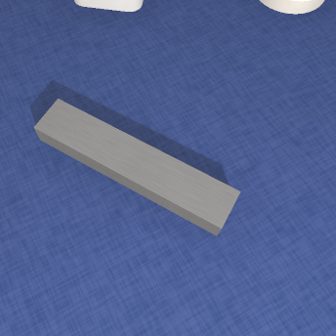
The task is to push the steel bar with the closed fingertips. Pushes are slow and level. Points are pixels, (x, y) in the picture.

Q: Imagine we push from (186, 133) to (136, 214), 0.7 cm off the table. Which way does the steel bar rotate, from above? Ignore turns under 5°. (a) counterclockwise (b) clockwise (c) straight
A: b
